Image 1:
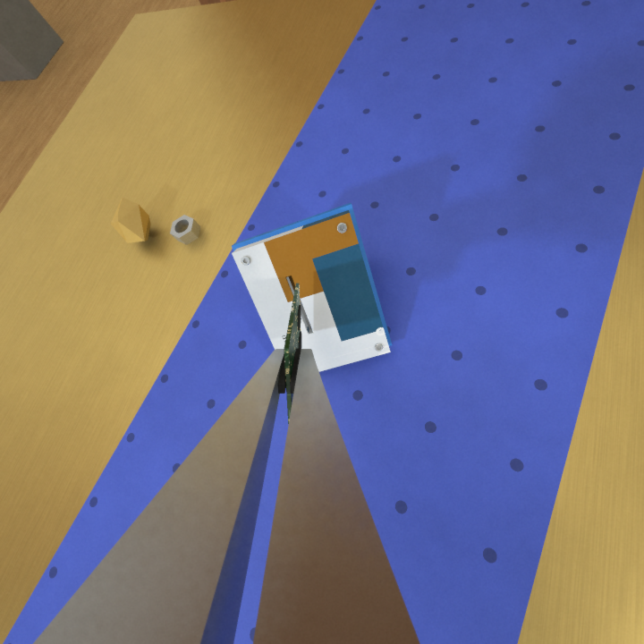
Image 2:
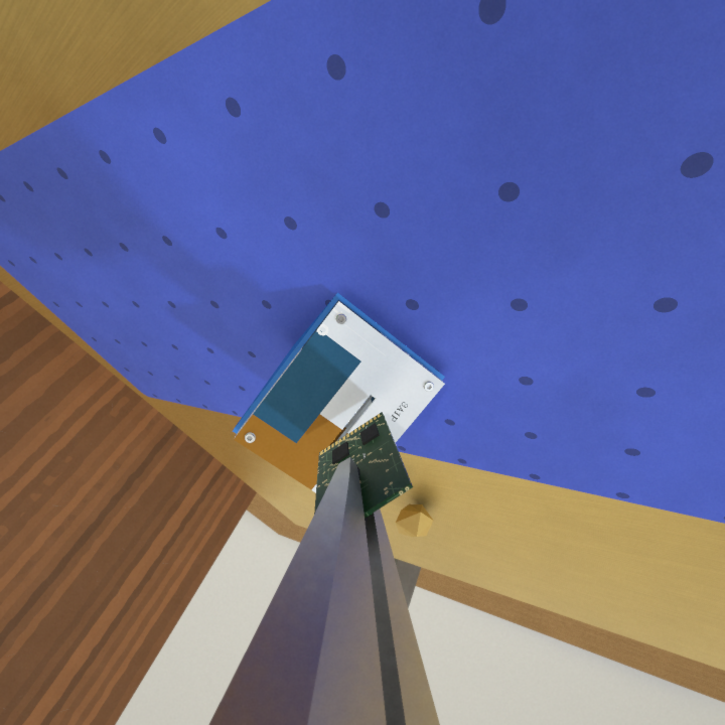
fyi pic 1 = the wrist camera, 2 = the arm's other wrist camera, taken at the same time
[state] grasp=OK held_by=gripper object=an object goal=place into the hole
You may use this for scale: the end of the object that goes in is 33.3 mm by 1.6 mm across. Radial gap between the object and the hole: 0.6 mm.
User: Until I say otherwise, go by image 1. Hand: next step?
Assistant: Twist the object 19° anticlockwise, as seen from its rear end. Then slide it straight in.
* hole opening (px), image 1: (300, 306)
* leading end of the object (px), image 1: (298, 313)
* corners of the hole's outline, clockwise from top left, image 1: (286, 277), (291, 275), (313, 332), (308, 334)
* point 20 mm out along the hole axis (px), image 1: (296, 321)
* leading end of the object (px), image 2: (351, 433)
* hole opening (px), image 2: (350, 425)
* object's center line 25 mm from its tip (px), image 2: (354, 457)
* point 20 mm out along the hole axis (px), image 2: (352, 443)
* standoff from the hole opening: 10 mm
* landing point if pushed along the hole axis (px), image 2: (350, 424)
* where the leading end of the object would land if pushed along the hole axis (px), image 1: (300, 306)
